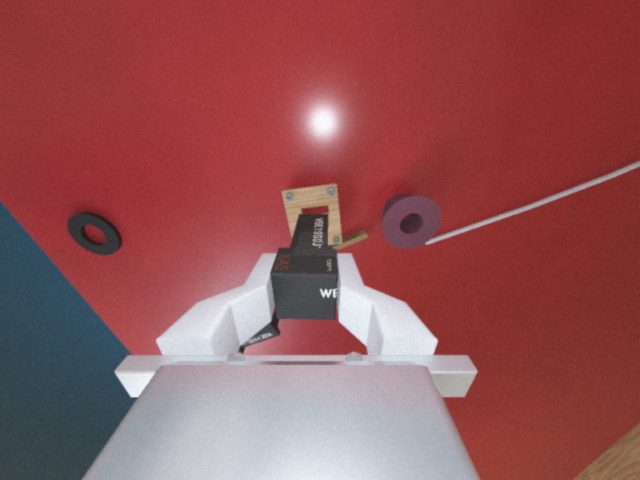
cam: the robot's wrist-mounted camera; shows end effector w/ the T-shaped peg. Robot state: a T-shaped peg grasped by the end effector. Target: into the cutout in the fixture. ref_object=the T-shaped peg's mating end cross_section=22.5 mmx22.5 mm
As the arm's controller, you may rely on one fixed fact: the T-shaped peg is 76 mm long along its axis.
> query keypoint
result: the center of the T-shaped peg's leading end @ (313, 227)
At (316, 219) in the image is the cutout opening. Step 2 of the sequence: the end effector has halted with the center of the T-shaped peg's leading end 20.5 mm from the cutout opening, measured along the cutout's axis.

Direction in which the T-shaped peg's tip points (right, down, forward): [0.03, -0.52, 0.85]
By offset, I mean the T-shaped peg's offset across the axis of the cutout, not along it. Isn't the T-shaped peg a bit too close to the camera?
Yes
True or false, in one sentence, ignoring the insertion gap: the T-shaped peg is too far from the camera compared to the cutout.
False, it is not too far from the camera.
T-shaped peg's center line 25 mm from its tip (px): (311, 243)
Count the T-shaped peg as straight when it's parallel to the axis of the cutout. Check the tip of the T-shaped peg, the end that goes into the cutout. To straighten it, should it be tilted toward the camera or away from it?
Away from it
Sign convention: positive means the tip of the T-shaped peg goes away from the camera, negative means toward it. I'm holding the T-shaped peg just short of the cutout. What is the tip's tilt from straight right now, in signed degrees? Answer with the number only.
-3
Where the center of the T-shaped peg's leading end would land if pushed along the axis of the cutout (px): (314, 217)
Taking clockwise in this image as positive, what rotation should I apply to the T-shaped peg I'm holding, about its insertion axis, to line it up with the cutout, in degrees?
-8°
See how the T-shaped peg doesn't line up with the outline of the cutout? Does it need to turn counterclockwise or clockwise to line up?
counterclockwise
